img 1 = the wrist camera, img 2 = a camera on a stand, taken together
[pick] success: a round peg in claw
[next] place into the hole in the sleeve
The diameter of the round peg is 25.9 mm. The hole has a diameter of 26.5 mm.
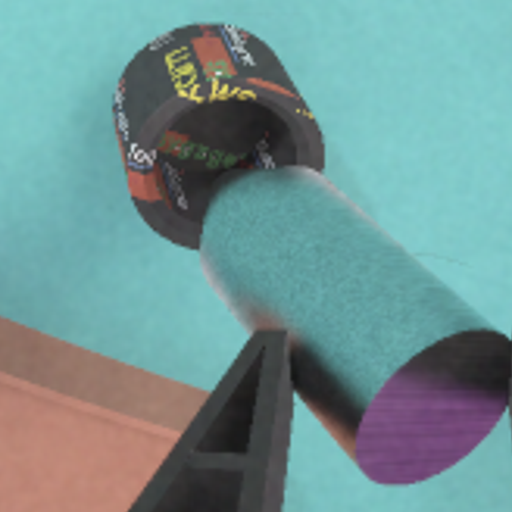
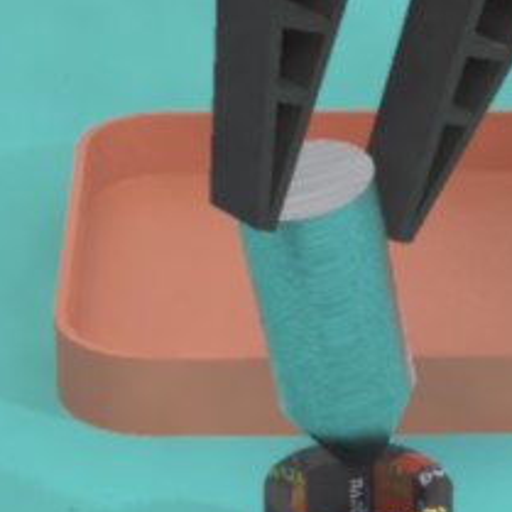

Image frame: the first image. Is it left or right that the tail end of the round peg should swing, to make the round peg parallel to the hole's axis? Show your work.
Tip at (232, 192)
50 mm back along its center line: (390, 360)
If it were straight, that would be at (312, 382)
The difference has a component of 81.2 px right
At about 7.41 px/mm, that's 81.2 / 7.41 = 11.0 mm
Its tail end leans asin(11.0 / 50) = 13° that way, so its tip points left
Answer: Left
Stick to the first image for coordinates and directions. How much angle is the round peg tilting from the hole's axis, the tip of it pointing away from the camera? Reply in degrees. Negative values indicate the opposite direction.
-4
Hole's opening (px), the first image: (228, 169)
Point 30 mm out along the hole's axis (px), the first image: (268, 266)
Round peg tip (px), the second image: (360, 452)
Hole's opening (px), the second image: (358, 485)
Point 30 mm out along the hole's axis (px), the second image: (360, 345)
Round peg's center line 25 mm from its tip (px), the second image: (337, 346)
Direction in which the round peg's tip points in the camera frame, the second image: [0.18, 0.83, 0.52]
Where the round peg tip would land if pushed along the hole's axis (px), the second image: (360, 483)
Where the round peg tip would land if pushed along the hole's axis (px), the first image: (224, 172)
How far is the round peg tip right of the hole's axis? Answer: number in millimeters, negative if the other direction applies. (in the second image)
+0.3
